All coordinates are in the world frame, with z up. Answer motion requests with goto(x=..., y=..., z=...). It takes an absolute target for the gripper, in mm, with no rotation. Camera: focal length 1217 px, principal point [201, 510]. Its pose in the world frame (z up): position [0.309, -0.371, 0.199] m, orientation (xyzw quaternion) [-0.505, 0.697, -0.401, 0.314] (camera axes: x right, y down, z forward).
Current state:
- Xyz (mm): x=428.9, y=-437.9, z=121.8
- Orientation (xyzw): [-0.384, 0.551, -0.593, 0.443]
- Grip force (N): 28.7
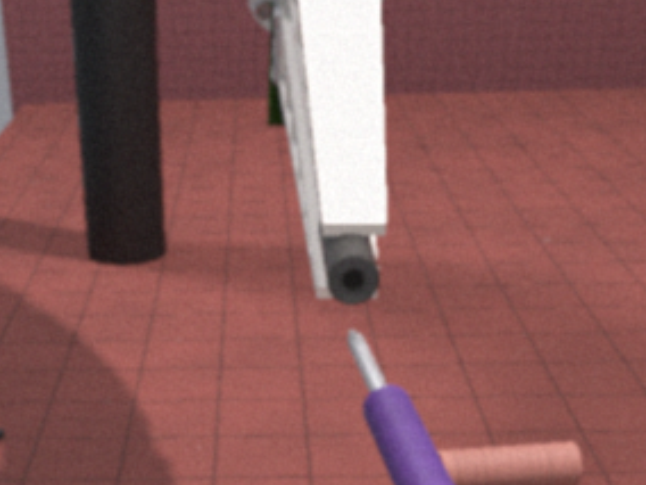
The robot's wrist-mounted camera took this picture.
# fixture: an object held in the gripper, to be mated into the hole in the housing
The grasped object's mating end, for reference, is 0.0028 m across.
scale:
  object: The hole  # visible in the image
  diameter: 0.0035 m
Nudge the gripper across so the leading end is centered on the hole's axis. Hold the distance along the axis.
goto(x=428.0, y=-438.1, z=129.4)

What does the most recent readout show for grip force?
28.7 N

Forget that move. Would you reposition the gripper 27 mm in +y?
goto(x=428.9, y=-410.9, z=121.8)
